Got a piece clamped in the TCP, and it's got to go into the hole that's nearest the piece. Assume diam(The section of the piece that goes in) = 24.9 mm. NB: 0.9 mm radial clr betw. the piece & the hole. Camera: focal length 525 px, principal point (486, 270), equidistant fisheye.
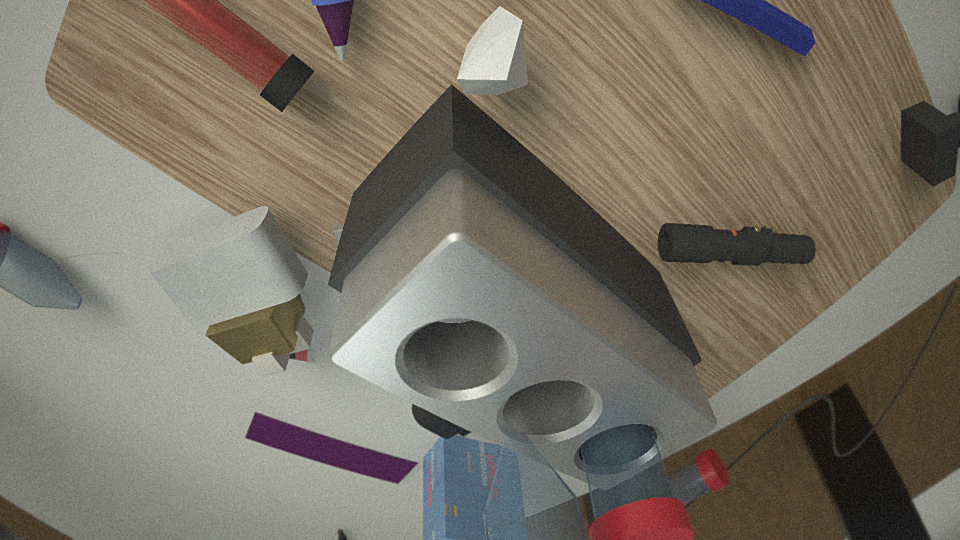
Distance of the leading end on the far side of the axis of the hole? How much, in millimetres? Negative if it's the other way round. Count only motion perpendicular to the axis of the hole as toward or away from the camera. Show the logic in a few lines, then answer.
Leading end at (515, 437), hole at (550, 414)
Gap along the axis ≈ 4.9 mm
Pushed straight in, it lands at (514, 423)
Its miss has a component of 3.1 px farther from the camera
Scale that way ≈ 1.99 px/mm
Offset = 3.1 / 1.99 = 1.6 mm
Answer: 1.6
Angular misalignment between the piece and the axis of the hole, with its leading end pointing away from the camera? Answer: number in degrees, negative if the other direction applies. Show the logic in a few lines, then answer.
Leading end at (515, 437)
20 mm back along its center line: (528, 501)
If it were straight, that would be at (523, 499)
The difference has a component of 3.1 px farther from the camera
At about 1.66 px/mm, that's 3.1 / 1.66 = 1.9 mm
Its tail end leans asin(1.9 / 20) = 5° that way, so its leading end points closer to the camera
Answer: -5
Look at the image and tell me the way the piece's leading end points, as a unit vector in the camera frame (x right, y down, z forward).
[-0.14, -0.67, 0.73]
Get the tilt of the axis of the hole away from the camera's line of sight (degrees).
55 degrees
